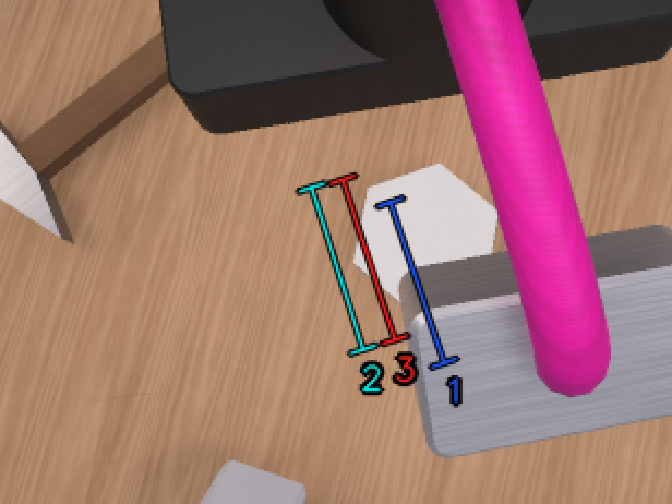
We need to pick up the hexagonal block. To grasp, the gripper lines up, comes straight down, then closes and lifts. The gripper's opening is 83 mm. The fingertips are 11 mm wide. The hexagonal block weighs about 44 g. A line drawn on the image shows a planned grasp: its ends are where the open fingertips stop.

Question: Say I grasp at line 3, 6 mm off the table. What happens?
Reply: It slips out as the fingers close.
